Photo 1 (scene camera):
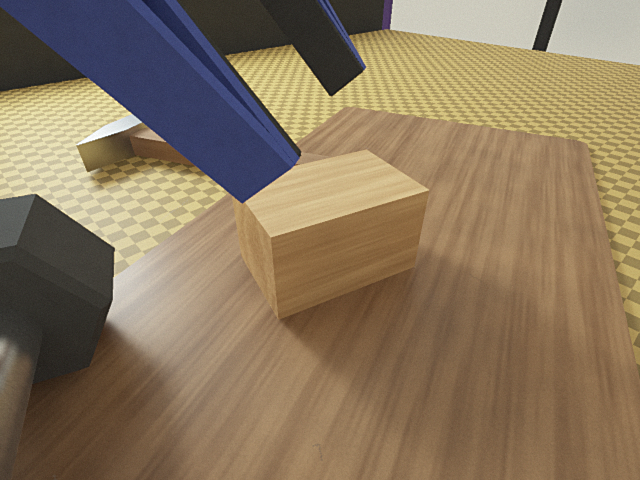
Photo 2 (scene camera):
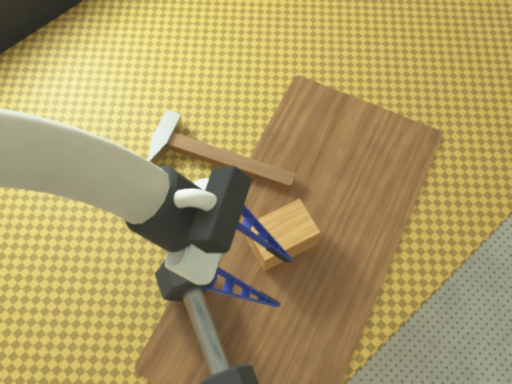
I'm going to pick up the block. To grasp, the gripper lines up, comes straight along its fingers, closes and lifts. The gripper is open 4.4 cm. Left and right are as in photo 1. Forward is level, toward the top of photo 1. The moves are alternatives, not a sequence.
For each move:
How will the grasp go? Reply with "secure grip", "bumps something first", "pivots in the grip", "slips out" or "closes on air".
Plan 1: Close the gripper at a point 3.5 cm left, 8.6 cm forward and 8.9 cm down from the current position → slips out
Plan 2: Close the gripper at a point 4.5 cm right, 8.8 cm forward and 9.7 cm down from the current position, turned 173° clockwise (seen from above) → slips out
